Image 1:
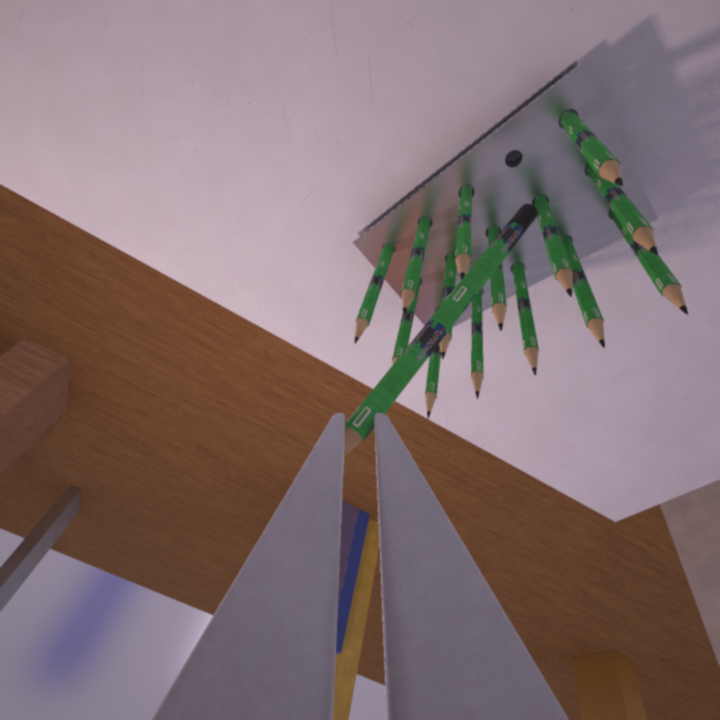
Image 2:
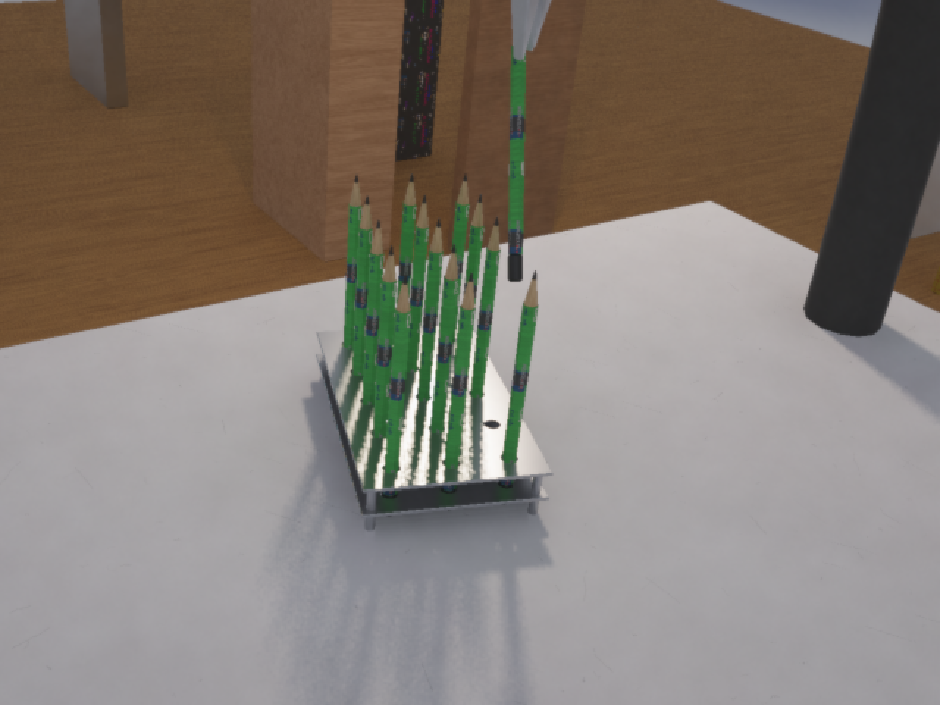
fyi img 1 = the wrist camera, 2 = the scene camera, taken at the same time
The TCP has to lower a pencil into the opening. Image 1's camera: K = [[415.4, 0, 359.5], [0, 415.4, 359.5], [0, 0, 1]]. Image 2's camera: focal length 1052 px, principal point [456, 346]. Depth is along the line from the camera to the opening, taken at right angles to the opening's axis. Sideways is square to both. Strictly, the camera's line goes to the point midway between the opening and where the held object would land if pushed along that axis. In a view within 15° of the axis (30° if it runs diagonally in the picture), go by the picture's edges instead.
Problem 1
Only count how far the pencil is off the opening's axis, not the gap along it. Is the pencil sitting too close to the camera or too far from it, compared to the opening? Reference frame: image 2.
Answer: Too close

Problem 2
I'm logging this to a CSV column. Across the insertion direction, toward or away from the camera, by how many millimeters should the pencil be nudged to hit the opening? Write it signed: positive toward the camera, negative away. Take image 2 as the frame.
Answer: -0.9

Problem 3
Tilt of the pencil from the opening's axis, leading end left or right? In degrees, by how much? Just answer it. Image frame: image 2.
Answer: right, 6.5°

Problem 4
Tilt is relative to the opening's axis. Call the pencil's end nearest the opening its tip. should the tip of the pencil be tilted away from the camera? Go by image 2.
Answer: yes

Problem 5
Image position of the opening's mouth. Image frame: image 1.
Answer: [513, 158]

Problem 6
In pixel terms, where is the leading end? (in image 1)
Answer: [529, 210]

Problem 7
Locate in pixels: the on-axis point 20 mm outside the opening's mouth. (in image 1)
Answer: [516, 169]

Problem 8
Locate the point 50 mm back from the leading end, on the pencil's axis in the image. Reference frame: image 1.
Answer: [467, 289]

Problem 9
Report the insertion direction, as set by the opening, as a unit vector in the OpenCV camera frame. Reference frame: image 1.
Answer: [0.21, -0.63, 0.74]

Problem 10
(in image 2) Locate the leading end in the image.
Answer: [515, 281]

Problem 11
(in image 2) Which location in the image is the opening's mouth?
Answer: [492, 424]

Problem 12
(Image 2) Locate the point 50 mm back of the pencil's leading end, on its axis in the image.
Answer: [516, 180]

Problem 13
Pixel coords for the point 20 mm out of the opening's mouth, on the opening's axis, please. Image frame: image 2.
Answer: [496, 392]

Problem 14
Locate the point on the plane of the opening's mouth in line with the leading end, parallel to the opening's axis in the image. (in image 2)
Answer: [496, 425]

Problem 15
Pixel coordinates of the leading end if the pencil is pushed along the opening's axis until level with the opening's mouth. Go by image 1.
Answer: [514, 154]

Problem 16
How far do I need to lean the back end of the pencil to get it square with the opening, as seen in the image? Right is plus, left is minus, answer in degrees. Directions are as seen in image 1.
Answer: 31.3°
